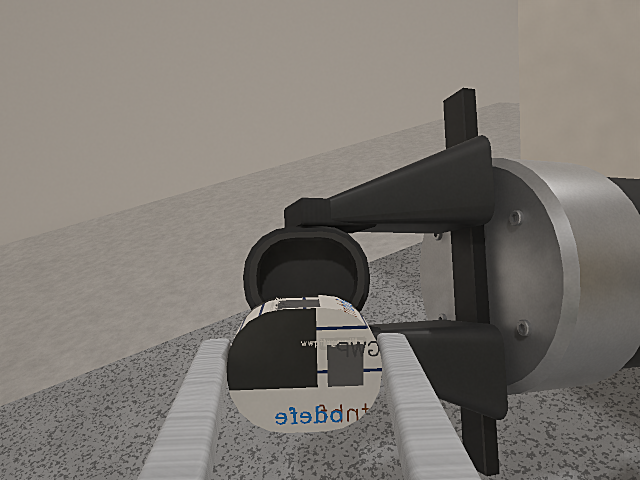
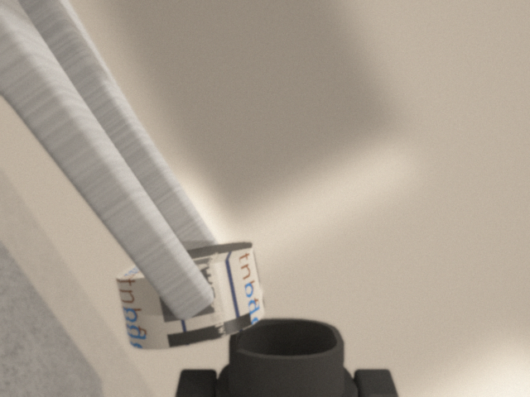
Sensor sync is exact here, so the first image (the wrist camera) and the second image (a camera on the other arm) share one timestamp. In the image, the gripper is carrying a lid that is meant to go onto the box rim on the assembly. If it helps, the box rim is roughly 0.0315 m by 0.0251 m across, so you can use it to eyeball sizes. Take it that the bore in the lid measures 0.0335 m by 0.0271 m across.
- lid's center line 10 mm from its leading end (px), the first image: [304, 364]
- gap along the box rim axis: 2.9 mm
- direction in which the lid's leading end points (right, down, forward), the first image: [-0.04, -0.09, 0.99]
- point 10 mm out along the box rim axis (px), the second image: [285, 291]
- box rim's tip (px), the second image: [285, 335]
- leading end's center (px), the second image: [200, 321]
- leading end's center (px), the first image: [304, 350]
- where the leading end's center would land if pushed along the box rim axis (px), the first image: [304, 349]
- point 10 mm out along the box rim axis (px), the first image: [307, 276]
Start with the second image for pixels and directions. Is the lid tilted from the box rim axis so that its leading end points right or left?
right
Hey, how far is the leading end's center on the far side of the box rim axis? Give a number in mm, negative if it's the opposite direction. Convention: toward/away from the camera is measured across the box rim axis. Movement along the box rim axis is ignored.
+2.1
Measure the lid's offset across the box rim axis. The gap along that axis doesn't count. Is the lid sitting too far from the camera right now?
Yes
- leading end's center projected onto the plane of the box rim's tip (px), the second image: [200, 334]
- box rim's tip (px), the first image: [307, 277]
